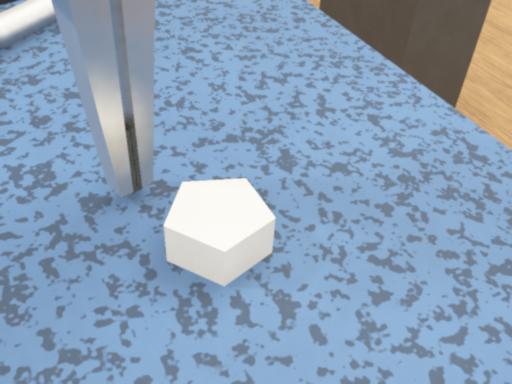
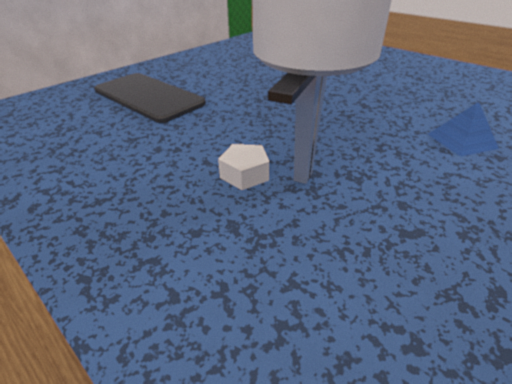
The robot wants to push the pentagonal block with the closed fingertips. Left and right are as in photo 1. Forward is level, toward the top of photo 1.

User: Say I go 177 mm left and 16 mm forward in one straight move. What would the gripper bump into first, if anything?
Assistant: The pyramid
